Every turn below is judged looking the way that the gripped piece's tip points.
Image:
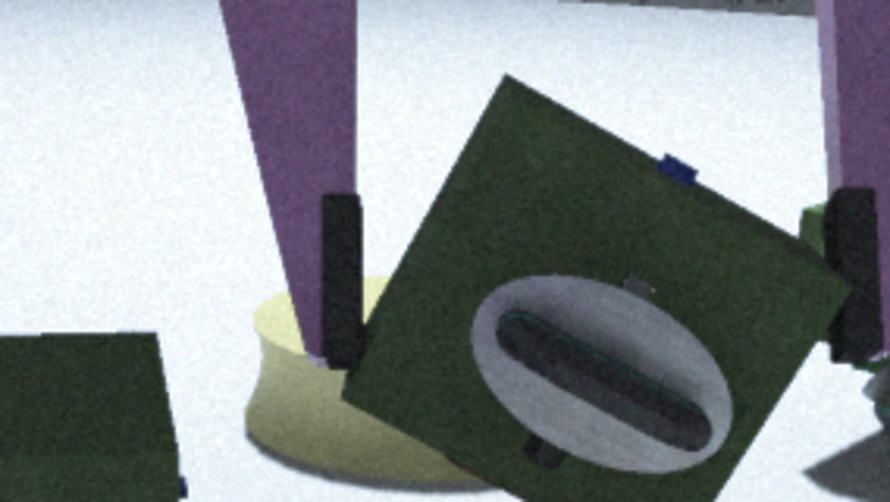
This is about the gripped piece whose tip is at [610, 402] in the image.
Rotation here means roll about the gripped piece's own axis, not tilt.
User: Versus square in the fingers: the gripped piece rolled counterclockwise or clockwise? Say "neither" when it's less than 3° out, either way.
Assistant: Counterclockwise

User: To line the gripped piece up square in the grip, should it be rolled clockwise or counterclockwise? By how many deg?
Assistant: Clockwise, 30°
